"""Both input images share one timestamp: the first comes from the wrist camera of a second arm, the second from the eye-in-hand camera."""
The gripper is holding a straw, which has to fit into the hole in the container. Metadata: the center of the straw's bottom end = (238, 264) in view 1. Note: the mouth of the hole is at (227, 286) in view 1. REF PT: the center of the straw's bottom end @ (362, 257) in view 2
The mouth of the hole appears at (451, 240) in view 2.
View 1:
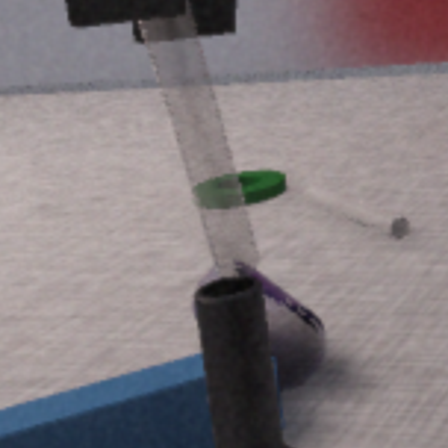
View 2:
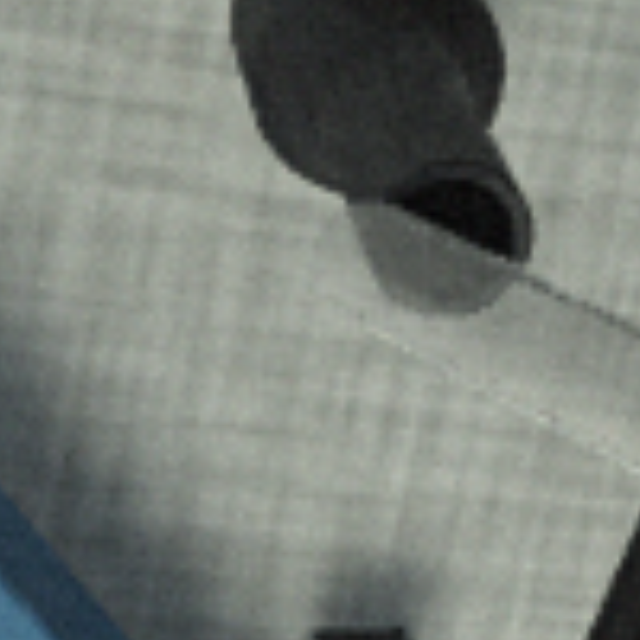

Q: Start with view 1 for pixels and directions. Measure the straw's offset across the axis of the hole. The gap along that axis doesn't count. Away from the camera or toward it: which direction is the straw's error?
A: Away from the camera.

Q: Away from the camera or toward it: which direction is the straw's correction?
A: Toward the camera.

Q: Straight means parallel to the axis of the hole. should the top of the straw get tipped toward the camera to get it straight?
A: no

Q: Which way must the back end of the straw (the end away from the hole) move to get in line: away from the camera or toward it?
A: Away from the camera

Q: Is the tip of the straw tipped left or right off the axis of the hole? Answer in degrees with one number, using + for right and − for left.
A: 6.6
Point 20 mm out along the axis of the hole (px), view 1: (213, 179)
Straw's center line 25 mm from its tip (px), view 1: (207, 158)
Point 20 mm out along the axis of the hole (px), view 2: (500, 352)
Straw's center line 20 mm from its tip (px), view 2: (525, 340)
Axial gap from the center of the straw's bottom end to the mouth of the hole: 1.9 mm
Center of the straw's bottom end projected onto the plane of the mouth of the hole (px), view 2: (358, 248)
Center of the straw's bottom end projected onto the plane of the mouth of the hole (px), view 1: (239, 273)

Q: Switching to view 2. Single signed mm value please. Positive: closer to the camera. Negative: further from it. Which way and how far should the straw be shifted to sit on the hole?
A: -2.2

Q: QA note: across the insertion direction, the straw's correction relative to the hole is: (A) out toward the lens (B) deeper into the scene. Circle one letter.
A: B
